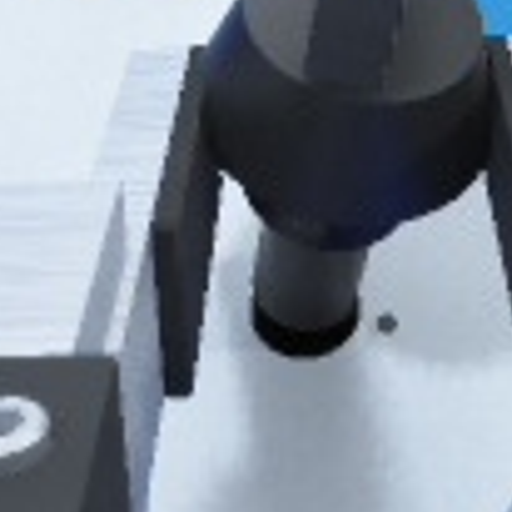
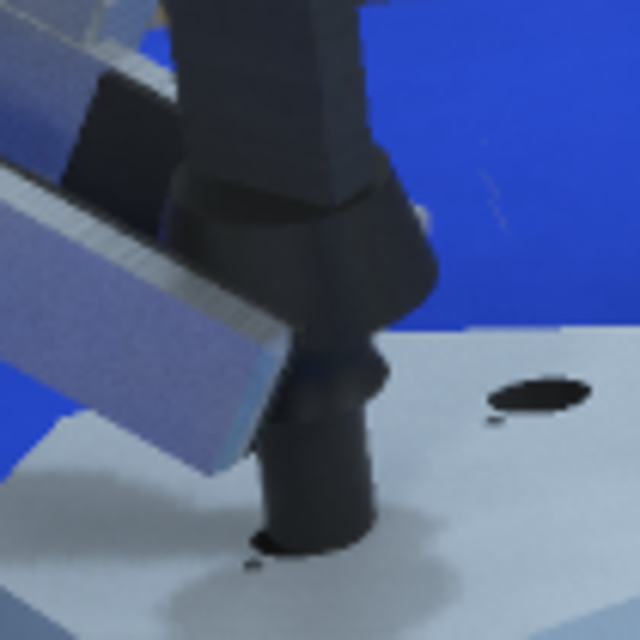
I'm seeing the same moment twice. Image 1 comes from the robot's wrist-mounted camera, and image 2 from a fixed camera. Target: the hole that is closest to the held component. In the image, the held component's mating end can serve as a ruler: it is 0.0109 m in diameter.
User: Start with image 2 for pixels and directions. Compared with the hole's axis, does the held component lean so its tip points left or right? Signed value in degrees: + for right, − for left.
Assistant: -0.5

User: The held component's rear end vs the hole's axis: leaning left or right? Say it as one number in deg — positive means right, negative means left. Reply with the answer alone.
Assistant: 0.5

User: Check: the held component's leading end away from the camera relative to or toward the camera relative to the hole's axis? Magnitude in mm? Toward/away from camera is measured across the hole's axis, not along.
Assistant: Toward, 0.7 mm

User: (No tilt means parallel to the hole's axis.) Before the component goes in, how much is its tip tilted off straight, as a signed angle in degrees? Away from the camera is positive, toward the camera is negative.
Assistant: +11.3°

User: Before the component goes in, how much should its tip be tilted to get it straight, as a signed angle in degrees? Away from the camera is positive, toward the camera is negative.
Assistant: -11.3°
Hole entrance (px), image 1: (305, 308)
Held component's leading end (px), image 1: (304, 287)
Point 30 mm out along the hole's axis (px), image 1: (290, 131)
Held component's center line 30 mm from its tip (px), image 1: (348, 84)
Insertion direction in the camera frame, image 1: [0.02, 0.66, 0.75]
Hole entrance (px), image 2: (307, 535)
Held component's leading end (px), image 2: (321, 524)
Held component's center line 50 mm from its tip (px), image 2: (267, 65)
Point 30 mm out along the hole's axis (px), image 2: (269, 246)
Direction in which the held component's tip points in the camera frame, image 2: [0.08, 0.90, 0.44]
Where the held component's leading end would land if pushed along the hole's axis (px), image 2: (323, 535)
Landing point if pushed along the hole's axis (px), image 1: (304, 293)
